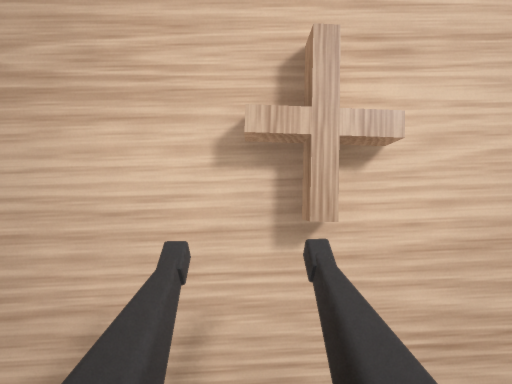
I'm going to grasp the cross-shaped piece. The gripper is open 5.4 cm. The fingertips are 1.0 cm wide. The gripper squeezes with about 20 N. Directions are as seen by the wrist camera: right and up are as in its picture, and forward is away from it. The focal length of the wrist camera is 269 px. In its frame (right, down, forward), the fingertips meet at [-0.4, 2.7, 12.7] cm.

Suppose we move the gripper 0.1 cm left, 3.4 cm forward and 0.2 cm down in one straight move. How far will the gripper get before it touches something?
All the way

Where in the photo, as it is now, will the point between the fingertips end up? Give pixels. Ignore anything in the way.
[247, 239]
